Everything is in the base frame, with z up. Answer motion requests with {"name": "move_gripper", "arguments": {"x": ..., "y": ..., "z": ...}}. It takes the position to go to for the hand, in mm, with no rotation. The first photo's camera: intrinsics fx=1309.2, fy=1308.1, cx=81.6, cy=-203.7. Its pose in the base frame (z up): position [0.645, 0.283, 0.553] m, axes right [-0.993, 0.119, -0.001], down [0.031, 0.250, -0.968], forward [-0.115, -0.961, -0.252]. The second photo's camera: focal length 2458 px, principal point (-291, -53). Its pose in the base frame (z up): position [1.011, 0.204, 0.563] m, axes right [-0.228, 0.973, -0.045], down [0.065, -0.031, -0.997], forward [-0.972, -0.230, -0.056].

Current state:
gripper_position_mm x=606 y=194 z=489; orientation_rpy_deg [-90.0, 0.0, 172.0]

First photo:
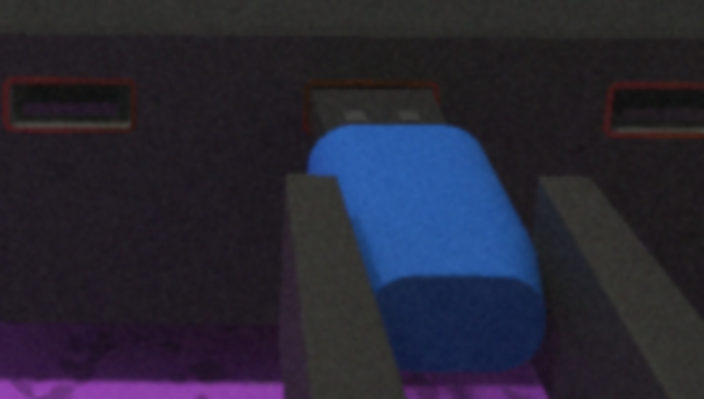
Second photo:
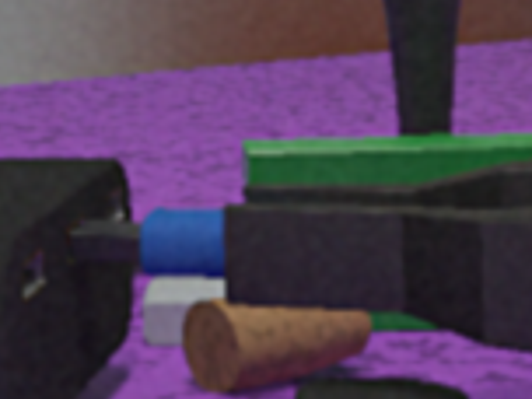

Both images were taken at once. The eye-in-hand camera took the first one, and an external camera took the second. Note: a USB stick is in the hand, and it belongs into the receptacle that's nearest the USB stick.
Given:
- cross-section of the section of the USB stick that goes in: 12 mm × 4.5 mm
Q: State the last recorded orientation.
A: [-90.0, 0.0, 172.0]
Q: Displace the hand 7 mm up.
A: {"name": "move_gripper", "arguments": {"x": 606, "y": 194, "z": 496}}
